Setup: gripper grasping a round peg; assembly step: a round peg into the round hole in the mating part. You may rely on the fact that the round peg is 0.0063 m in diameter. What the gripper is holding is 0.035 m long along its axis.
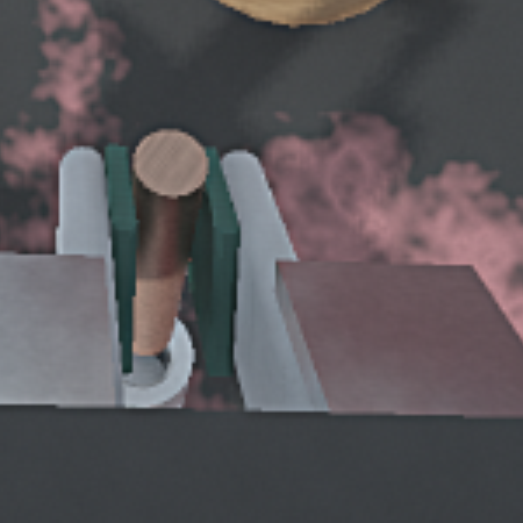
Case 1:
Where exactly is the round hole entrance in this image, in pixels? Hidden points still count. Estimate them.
(140, 352)
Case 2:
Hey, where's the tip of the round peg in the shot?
(144, 326)
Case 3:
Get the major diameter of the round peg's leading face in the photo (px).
60 px
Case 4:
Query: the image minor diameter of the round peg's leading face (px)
56 px
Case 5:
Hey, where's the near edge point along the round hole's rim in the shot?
(135, 382)
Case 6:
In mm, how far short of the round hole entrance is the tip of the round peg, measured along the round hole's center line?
15.8 mm
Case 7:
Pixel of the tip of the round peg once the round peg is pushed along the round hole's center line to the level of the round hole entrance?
(135, 379)
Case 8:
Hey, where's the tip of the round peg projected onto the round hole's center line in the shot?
(150, 296)
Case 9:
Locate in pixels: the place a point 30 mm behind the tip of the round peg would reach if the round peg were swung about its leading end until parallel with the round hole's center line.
(166, 191)
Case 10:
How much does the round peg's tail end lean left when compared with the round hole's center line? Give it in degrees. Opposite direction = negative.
0
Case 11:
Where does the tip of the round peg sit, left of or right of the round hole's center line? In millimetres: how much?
Left, 0.1 mm
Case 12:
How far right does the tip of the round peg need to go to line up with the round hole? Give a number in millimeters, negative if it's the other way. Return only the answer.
+0.1
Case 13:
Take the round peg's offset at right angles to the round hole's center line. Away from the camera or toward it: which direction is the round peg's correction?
Away from the camera.
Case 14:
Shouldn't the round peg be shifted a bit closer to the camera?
No
